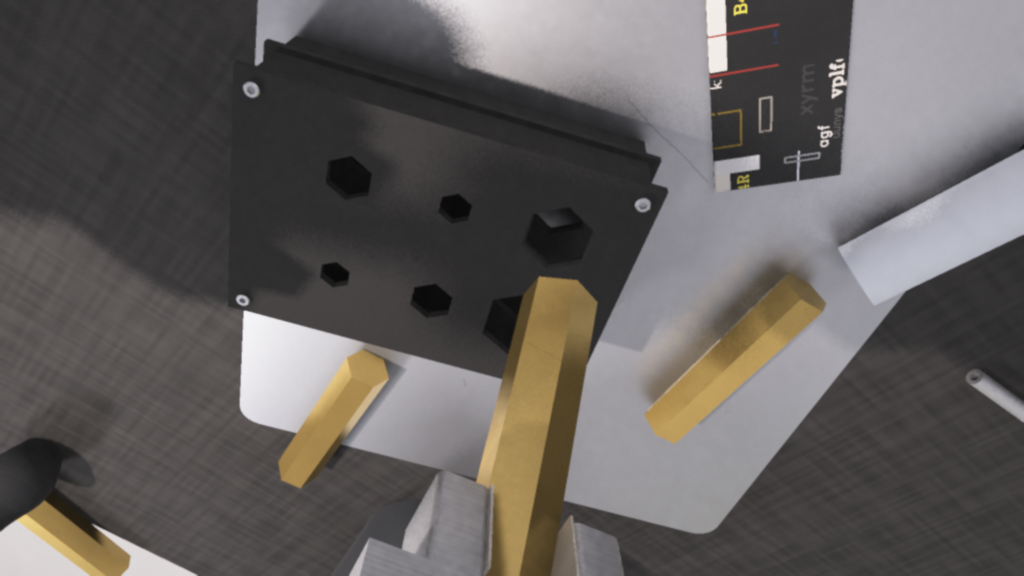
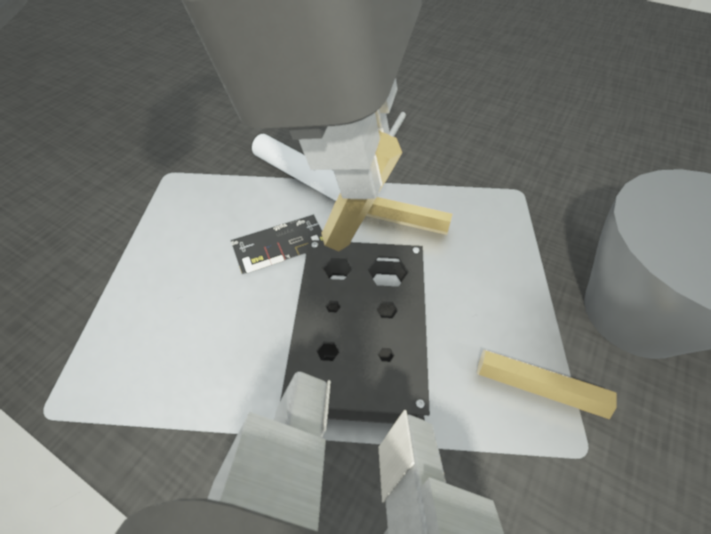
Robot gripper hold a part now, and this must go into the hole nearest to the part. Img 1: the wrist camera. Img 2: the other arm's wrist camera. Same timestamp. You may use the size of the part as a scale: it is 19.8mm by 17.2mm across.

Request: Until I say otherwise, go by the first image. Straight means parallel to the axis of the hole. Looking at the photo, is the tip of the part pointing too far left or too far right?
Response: It's pointing too far right.
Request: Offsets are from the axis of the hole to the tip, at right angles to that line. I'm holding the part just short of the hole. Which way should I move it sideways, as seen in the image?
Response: Left.
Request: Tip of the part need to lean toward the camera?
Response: No
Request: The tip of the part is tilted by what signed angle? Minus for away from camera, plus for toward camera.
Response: +18°
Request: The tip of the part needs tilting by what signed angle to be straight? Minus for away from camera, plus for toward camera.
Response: -18°
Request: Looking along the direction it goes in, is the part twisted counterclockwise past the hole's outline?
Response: No.
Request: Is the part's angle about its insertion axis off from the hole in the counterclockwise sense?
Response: No.
